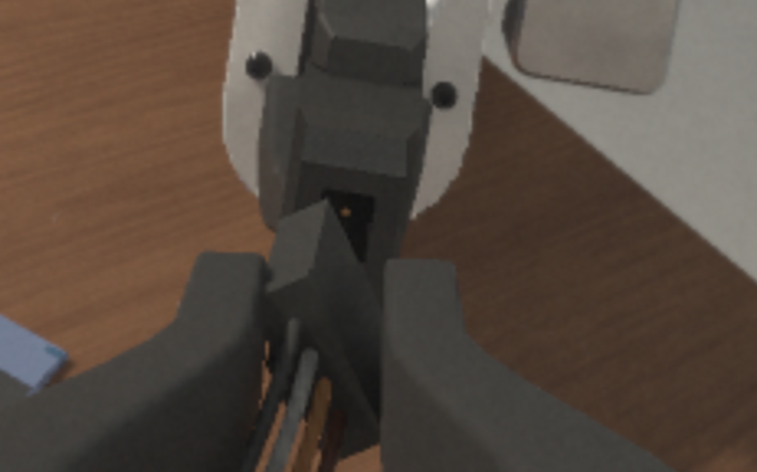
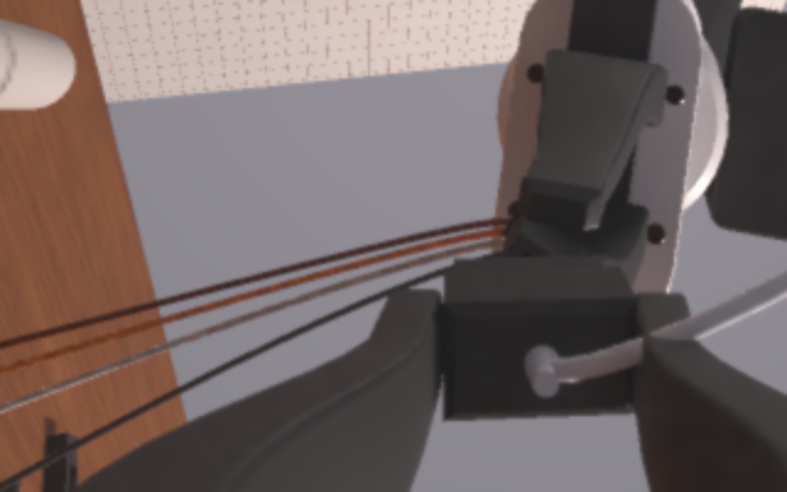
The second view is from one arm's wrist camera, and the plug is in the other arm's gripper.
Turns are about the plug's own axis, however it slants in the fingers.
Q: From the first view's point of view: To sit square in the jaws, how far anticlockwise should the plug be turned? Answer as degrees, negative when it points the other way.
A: -27.4

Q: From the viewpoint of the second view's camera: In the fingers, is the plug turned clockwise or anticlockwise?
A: clockwise

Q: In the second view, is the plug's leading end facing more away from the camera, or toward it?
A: toward

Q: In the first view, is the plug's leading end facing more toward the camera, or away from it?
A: away
